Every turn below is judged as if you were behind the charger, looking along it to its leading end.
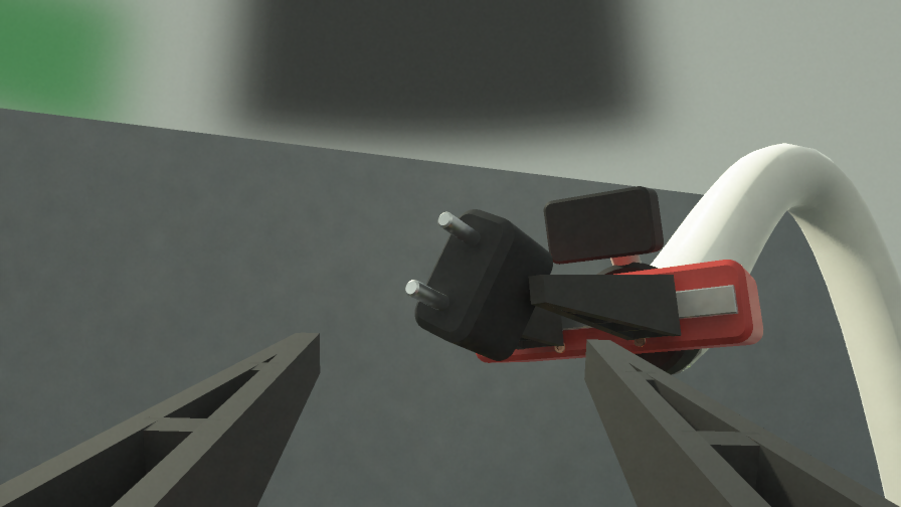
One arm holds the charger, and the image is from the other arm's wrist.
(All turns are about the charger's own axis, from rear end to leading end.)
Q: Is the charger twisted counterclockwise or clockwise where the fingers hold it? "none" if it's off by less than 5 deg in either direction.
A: counterclockwise

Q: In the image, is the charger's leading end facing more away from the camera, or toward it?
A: toward
